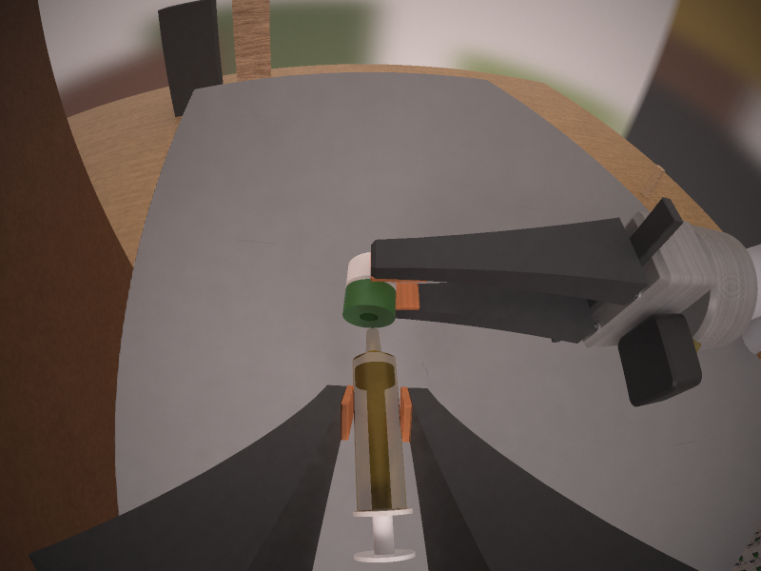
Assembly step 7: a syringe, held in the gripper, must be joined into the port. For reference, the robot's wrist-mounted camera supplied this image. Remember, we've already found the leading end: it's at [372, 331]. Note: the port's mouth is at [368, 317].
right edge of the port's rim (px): [377, 317]
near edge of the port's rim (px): [368, 313]
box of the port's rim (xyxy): [359, 313, 377, 321]
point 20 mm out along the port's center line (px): [364, 367]
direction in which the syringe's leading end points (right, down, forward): [-0.05, -0.82, 0.57]
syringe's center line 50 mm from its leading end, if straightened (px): [362, 461]
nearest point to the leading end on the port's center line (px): [368, 324]
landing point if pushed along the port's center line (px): [373, 324]

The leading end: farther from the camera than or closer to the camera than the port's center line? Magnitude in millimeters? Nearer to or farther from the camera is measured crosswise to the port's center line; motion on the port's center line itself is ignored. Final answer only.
farther, 6.2 mm

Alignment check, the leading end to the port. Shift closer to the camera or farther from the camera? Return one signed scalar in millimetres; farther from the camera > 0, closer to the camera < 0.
-6.2

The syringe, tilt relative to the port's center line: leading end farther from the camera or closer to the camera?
farther

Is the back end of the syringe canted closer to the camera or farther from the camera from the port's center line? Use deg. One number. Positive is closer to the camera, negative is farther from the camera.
5
